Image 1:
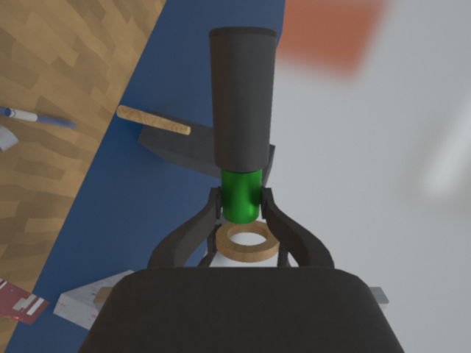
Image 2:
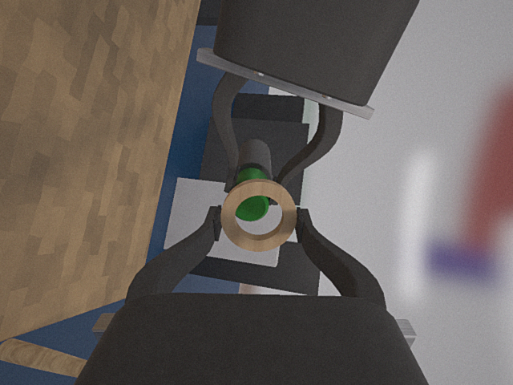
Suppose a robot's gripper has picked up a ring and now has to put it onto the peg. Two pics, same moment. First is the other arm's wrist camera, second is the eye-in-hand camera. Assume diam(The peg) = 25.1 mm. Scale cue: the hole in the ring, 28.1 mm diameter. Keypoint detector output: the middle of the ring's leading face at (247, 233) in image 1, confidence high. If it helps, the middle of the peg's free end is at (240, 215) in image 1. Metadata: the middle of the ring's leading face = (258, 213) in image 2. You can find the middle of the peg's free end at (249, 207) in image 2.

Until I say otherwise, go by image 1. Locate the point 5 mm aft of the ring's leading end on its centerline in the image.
(247, 240)

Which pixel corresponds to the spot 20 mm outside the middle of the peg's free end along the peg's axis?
(240, 238)

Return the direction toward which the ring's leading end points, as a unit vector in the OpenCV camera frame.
[0.01, -0.96, -0.28]

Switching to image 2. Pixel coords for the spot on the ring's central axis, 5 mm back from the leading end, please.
(258, 217)

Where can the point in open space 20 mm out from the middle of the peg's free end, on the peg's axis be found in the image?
(247, 225)

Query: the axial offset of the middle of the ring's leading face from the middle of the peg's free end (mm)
12.0

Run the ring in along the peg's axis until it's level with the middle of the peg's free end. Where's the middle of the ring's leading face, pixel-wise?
(259, 203)

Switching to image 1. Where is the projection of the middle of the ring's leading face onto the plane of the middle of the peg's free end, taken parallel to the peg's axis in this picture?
(248, 219)

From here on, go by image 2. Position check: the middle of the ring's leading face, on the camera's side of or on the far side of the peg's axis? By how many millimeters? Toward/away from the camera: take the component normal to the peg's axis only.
3.3 mm to the camera's side

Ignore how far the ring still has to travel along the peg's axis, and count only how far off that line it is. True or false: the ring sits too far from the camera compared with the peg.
False

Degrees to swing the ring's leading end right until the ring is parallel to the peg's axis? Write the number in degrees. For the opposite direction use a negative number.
2

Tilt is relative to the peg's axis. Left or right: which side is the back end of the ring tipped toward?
Right

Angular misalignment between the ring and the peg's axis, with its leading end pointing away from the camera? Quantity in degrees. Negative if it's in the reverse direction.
10
